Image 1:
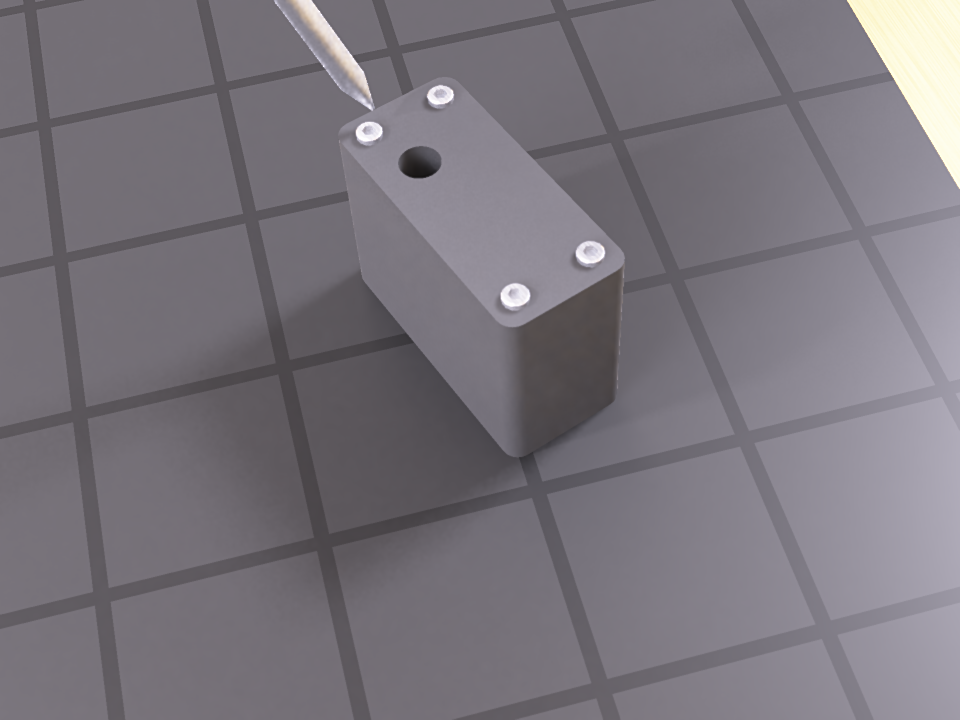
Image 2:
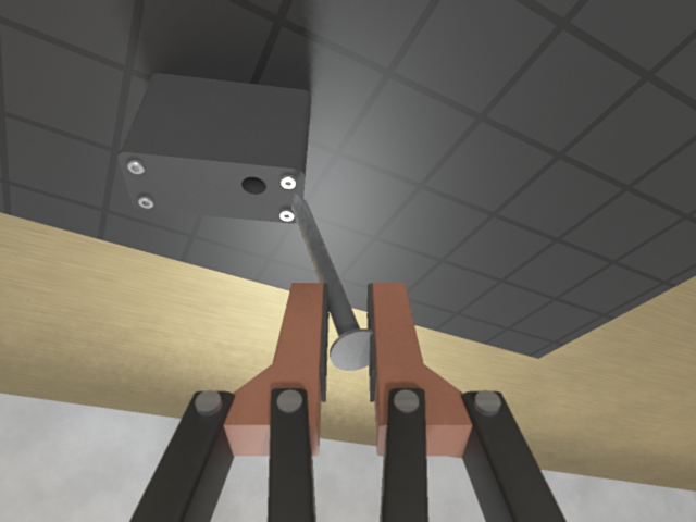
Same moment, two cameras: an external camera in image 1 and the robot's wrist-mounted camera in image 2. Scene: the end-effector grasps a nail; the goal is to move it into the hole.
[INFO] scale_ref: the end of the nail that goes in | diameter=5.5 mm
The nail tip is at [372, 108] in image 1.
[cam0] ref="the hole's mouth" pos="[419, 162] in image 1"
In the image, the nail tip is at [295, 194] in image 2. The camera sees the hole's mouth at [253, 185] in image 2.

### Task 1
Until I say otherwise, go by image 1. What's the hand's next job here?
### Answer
Tilt the nail's back end 23° right and 4° closer to the camera, pivoting on its tip. Shift the nail 7.8 mm right and 12.2 mm closer to the camera. Then push it straight in.
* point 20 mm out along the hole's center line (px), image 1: [411, 87]
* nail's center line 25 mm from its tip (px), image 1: [307, 19]
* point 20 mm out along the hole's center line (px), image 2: [246, 230]
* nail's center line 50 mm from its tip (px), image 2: [330, 283]
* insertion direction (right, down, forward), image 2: [0.01, -0.80, 0.60]
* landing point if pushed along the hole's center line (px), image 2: [296, 186]
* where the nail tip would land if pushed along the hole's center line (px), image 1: [374, 121]
